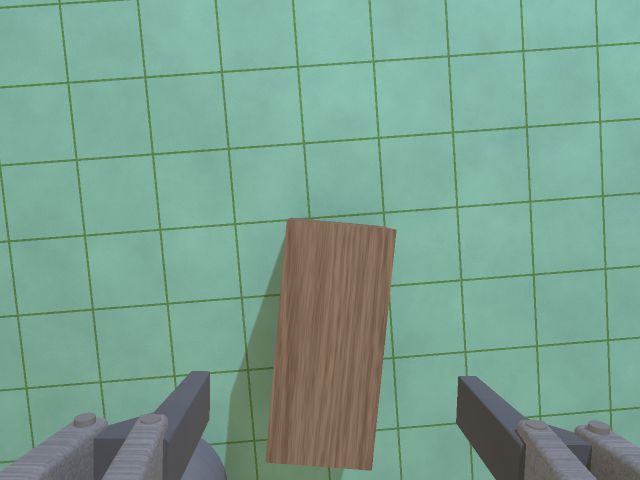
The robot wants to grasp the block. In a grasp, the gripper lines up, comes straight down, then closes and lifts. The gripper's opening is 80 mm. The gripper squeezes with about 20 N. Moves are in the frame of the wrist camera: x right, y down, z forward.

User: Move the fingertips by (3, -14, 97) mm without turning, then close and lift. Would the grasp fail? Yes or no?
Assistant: Yes
